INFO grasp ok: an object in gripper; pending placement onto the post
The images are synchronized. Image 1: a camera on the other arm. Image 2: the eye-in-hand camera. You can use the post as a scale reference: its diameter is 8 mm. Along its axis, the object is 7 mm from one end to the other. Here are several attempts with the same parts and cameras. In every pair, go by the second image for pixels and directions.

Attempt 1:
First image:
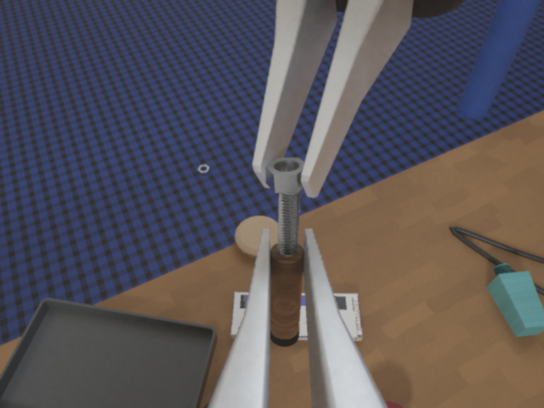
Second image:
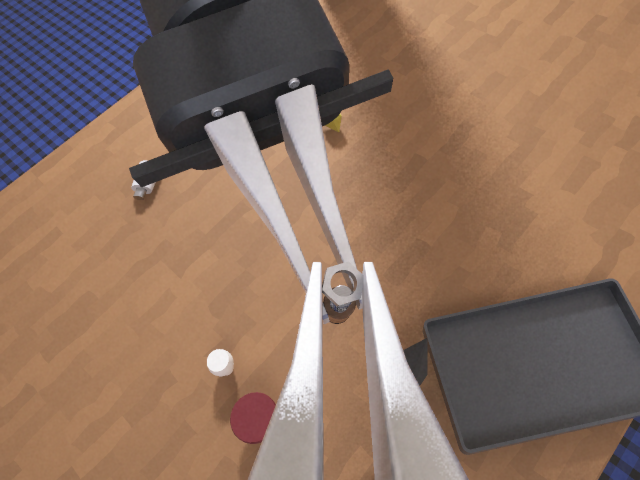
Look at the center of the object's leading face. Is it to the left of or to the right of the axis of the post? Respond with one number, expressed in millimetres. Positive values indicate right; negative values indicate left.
-0.3
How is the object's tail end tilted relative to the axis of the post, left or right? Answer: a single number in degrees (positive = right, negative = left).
5
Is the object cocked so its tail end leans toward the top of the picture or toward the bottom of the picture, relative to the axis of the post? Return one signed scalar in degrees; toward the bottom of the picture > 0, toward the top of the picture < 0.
1
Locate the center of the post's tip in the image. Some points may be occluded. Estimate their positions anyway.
[342, 296]
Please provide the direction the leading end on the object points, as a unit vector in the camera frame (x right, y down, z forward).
[-0.08, 0.18, 0.98]

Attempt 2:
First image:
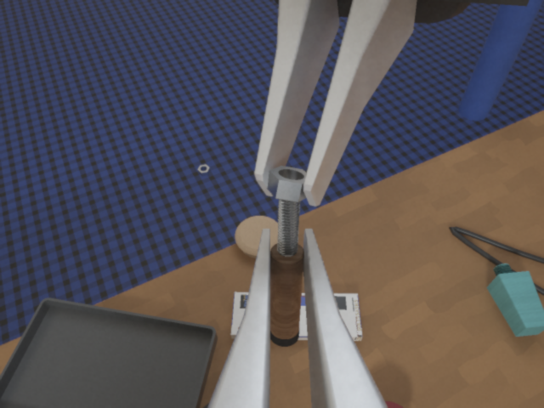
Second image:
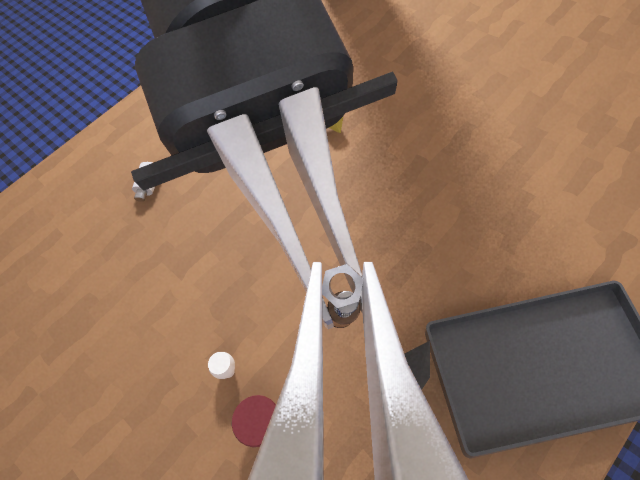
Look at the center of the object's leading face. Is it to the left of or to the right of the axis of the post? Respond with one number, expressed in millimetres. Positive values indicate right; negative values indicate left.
-1.3
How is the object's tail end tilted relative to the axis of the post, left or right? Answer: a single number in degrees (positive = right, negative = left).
-5
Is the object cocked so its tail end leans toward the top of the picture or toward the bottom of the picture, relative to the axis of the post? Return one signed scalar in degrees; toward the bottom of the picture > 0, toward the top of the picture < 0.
10
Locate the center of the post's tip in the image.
[347, 302]
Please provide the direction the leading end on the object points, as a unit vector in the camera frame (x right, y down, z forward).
[0.10, 0.03, 0.99]

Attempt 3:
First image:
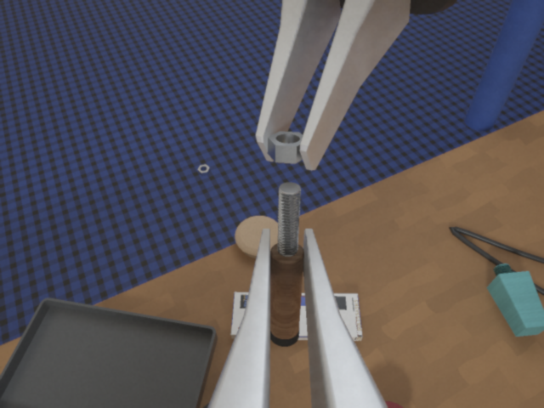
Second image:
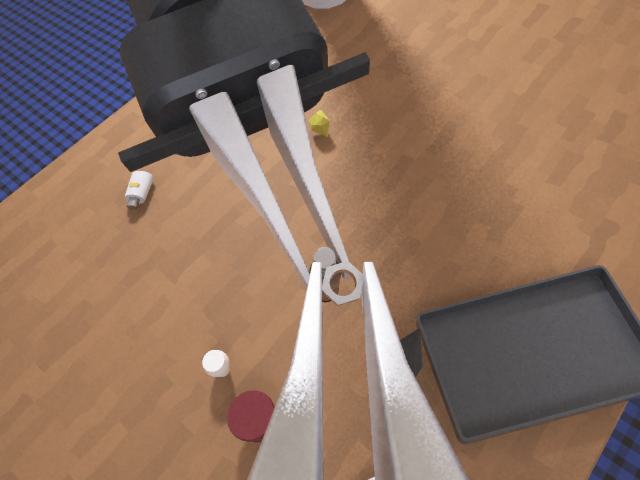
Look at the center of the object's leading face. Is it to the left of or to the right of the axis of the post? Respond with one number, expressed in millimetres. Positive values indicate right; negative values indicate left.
5.8
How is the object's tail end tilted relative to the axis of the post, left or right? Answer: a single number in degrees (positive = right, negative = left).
1
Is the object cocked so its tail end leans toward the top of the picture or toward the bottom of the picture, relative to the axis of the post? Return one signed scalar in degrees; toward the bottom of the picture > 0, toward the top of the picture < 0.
2
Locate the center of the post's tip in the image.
[325, 257]
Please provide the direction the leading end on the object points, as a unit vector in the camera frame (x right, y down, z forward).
[0.00, 0.21, 0.98]
